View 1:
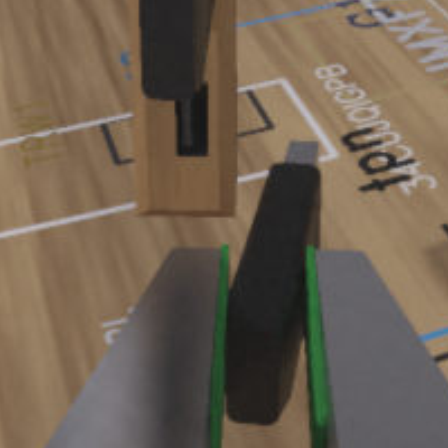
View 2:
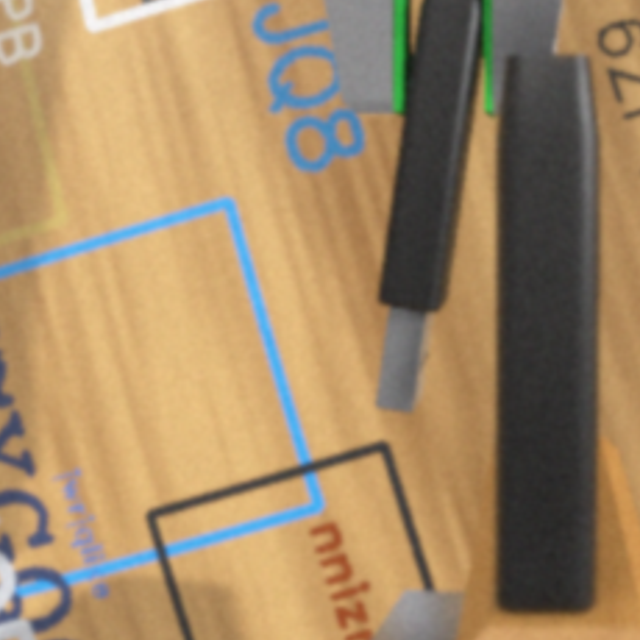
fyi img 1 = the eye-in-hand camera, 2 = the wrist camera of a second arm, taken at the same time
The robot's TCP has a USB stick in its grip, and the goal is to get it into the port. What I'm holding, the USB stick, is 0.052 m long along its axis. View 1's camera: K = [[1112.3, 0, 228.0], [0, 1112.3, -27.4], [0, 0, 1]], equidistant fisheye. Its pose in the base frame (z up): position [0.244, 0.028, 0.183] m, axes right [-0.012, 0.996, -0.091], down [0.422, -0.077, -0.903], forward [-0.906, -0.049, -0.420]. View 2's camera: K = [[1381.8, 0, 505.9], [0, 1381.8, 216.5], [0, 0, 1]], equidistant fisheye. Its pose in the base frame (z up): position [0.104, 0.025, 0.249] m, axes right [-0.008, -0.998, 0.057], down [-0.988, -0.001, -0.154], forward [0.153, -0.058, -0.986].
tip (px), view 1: (304,176)
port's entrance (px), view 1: (191,119)
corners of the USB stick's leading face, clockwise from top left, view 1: (289,139), (319,141), (318,212), (288,210)
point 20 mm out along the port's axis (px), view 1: (183,175)
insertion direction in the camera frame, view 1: [0.03, -0.26, 0.97]
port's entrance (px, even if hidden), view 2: (543,458)
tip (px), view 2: (398,404)
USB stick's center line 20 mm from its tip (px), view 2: (422,237)
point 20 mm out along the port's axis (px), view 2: (544,282)
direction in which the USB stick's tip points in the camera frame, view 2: [-0.15, 0.99, 0.02]
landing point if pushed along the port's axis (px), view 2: (399,444)
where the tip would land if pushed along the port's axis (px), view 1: (302,163)
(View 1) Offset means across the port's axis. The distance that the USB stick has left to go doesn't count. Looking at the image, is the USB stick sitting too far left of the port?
No
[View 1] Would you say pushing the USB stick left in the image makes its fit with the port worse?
No
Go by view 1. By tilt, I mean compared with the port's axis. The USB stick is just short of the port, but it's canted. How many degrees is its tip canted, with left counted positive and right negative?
-8°
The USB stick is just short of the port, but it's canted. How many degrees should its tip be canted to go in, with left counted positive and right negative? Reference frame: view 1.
+8°
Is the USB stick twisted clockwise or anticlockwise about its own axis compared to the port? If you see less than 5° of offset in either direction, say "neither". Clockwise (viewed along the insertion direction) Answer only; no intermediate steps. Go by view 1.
neither
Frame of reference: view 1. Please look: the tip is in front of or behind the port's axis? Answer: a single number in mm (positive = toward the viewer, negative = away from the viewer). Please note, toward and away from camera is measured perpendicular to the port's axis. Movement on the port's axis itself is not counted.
-6.8
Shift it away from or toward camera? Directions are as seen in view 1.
Toward
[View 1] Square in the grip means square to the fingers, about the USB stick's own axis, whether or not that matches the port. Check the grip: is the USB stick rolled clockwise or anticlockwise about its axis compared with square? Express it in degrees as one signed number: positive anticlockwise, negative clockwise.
+1
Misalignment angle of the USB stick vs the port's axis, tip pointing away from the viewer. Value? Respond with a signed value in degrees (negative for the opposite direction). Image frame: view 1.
-1
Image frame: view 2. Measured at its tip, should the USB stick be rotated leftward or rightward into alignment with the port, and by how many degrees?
Rightward, 8°
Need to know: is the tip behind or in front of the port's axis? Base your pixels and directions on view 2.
behind
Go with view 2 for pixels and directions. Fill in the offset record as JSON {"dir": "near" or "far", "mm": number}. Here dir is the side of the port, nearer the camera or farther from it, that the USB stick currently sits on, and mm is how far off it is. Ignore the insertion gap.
{"dir": "far", "mm": 8.1}
